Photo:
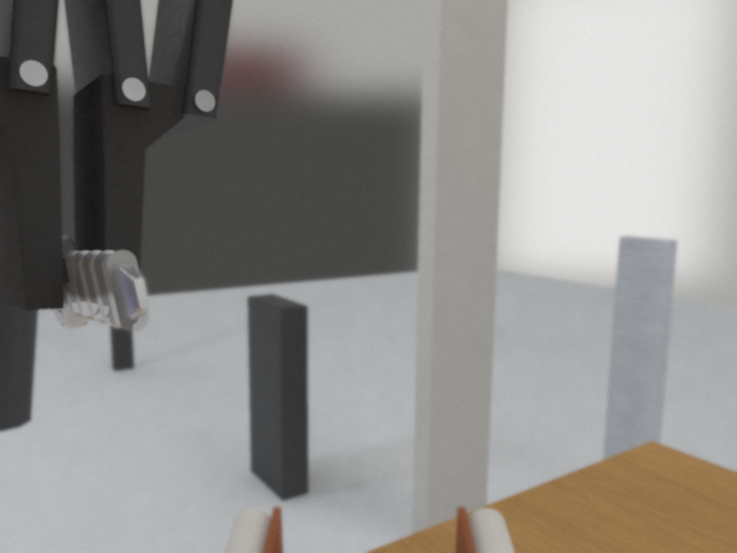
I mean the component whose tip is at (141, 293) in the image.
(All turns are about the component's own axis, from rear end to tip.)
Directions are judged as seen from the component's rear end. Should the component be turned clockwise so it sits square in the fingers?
no
